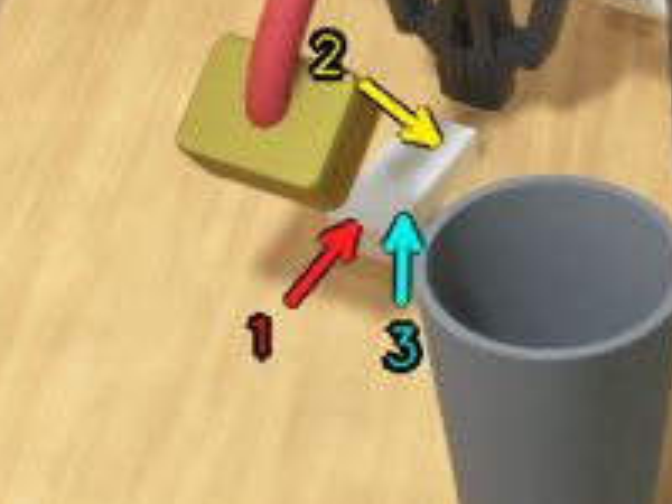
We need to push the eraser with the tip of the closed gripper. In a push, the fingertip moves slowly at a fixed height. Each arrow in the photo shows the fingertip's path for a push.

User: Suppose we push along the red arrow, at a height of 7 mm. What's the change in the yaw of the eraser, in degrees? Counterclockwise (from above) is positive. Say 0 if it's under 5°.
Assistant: 0
